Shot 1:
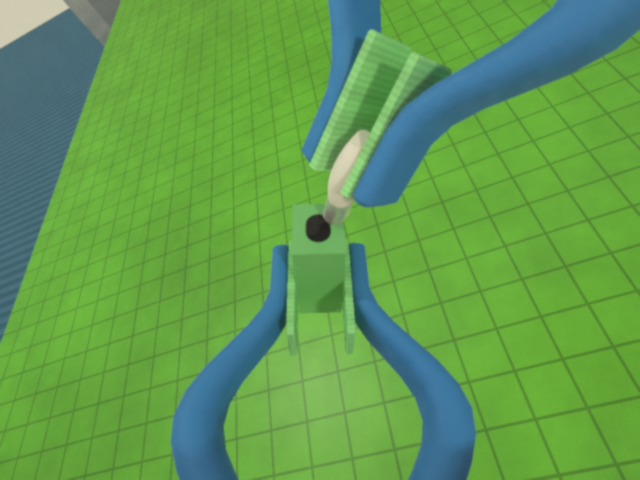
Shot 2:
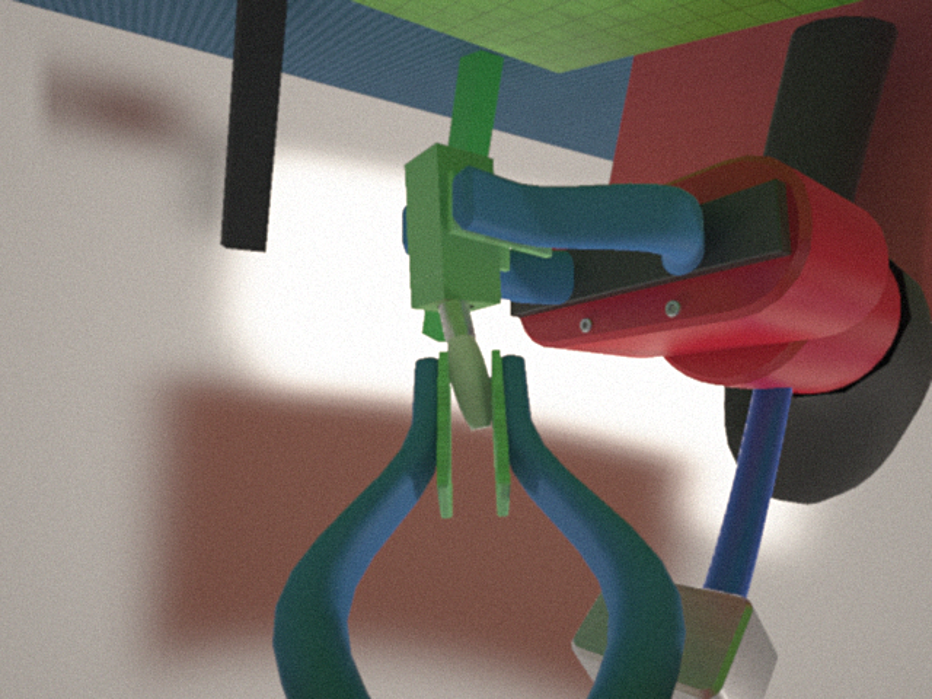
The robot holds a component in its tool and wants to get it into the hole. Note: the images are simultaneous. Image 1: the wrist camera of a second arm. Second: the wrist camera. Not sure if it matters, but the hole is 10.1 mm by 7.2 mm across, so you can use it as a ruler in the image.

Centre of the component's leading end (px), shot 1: [336, 212]
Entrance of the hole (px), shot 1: [318, 227]
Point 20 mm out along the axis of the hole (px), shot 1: [316, 179]
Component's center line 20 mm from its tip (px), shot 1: [351, 167]
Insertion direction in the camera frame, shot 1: [0.01, 0.57, 0.82]
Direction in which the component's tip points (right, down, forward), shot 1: [-0.16, 0.50, 0.85]
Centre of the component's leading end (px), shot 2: [453, 304]
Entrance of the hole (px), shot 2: [456, 306]
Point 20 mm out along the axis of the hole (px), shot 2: [460, 386]
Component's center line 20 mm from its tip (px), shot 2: [471, 385]
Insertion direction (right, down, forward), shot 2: [-0.05, -0.99, 0.10]
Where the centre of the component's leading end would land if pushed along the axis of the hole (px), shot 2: [453, 301]
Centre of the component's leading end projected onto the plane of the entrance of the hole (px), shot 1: [336, 214]
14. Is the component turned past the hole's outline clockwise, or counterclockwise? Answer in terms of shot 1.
clockwise
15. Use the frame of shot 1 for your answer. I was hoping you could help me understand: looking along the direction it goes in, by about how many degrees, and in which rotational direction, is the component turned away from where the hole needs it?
35° clockwise
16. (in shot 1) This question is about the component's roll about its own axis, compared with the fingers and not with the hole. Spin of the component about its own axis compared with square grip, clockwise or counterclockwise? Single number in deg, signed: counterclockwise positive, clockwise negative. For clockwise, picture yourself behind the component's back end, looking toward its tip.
18
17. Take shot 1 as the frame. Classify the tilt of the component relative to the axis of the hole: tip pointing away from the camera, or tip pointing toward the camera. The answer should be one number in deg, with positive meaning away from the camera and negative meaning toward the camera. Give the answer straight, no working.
4
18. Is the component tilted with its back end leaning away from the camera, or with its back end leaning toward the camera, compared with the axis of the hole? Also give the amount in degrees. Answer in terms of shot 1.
4° toward
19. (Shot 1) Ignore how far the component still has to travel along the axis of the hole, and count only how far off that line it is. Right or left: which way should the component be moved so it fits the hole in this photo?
left
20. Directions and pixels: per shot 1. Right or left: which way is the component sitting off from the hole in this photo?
right
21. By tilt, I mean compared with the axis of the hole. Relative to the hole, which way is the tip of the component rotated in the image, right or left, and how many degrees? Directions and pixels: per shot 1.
Left, 10 degrees
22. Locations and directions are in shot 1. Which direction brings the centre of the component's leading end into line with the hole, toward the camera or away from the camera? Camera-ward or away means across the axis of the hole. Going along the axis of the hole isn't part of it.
Toward
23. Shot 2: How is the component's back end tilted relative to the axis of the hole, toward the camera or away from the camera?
Toward
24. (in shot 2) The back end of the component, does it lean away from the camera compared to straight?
No
